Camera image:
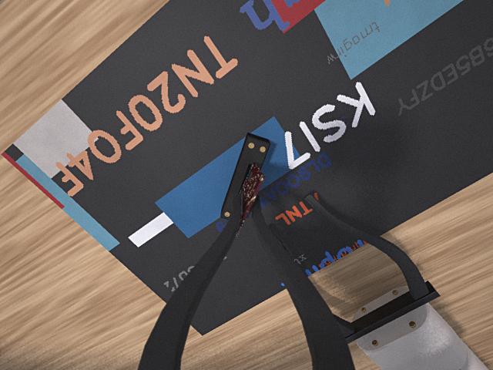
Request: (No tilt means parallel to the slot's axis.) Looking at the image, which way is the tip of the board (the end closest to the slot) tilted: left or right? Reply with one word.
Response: left
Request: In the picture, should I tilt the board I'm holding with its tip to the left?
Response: No
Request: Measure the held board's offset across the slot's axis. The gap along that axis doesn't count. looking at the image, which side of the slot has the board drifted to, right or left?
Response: right
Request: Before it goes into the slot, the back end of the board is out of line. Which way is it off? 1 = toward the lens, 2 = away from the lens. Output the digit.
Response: 1
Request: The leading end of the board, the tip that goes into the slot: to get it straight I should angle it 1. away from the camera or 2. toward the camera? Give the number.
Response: 2
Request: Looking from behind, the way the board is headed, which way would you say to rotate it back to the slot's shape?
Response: Counterclockwise.
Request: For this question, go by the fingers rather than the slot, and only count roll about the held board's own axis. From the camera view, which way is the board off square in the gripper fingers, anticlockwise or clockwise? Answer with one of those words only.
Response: clockwise
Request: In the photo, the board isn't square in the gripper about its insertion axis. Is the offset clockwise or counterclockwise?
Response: Clockwise
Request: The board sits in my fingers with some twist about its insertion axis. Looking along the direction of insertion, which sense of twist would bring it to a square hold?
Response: Counterclockwise
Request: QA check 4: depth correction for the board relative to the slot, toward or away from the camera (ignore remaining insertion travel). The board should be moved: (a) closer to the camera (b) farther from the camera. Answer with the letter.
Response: b
